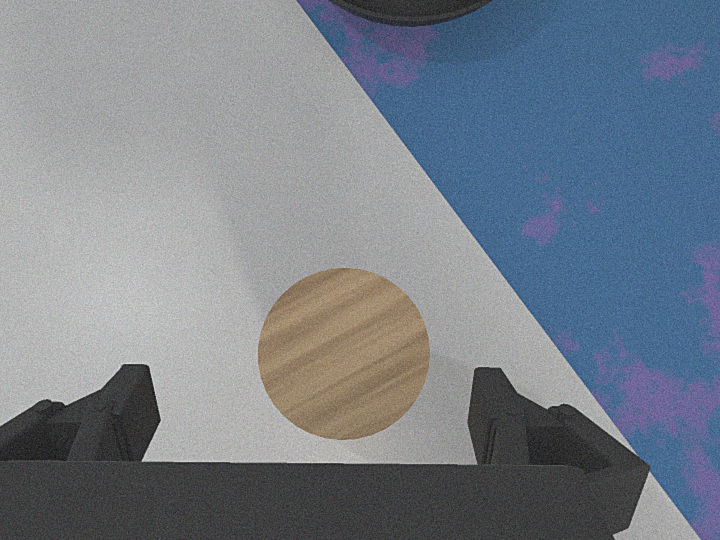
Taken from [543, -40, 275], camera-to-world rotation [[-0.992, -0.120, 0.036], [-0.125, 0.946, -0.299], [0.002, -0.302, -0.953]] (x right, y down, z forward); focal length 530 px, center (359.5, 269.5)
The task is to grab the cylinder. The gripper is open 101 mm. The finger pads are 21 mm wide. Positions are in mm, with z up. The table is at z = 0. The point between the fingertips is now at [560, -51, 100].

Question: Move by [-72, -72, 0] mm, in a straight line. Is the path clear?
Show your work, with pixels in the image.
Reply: Path of the gripper's tip: [313, 394] to [543, 216]
Height above the table: 100 mm to 100 mm
After 40 mm, a finger hits the cylinder at [259, 347].
Answer: No.
